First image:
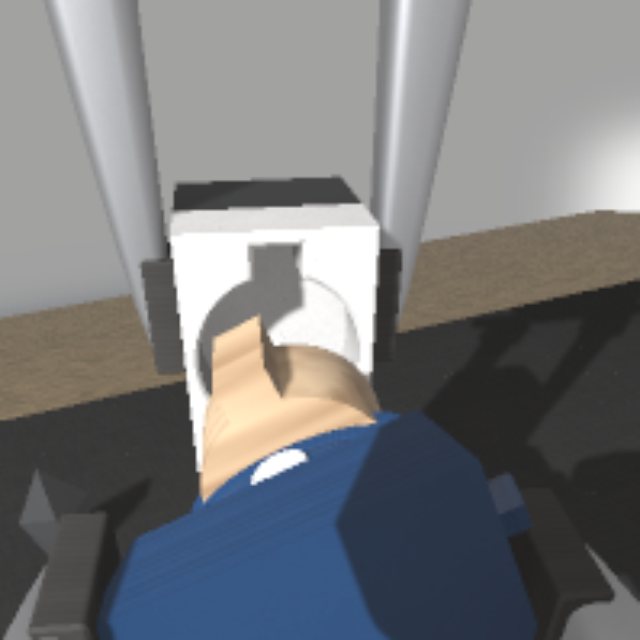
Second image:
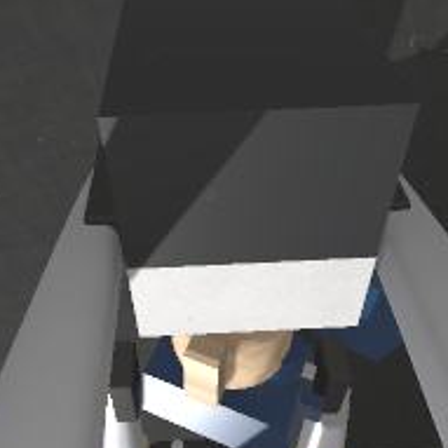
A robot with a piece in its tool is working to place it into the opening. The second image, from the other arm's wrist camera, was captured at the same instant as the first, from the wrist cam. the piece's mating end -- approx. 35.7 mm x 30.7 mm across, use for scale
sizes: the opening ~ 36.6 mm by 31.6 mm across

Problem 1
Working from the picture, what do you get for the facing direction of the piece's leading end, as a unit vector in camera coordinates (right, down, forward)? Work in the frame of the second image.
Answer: [0.01, -0.75, -0.66]
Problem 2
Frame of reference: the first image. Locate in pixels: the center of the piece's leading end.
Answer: (291, 426)
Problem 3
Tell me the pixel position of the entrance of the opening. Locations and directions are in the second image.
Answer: (236, 233)
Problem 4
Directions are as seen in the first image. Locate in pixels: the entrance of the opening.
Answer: (280, 362)
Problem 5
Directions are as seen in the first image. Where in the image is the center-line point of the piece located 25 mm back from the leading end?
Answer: (304, 509)
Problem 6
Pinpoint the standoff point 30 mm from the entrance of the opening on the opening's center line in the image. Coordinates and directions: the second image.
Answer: (235, 319)
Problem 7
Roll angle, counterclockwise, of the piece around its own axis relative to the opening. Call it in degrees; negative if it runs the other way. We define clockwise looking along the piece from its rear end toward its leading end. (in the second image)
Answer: 25
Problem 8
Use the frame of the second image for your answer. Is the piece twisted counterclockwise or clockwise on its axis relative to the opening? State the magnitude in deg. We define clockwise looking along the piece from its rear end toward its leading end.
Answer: 25 degrees counterclockwise
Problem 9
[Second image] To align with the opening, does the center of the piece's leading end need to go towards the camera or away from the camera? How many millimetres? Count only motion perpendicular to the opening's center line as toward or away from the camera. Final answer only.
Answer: 3 mm towards
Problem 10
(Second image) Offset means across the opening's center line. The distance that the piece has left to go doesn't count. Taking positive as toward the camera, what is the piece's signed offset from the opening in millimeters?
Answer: -3 mm
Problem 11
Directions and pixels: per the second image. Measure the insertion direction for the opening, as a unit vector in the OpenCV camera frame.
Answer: [-0.03, -0.77, -0.64]
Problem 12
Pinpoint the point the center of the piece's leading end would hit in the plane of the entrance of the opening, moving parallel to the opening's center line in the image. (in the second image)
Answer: (235, 222)
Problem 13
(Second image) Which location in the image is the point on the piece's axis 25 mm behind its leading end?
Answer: (230, 342)
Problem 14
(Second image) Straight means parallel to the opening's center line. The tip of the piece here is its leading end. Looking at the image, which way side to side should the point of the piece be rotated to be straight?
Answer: Left
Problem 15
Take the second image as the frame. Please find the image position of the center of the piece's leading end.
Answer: (234, 285)
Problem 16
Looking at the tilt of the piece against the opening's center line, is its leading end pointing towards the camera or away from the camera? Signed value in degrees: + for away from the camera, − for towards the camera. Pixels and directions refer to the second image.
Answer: -1
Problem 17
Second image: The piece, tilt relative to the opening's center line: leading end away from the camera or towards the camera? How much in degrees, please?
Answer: 1 degree towards
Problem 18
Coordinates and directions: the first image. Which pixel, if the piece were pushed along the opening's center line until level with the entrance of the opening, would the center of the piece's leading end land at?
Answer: (280, 377)
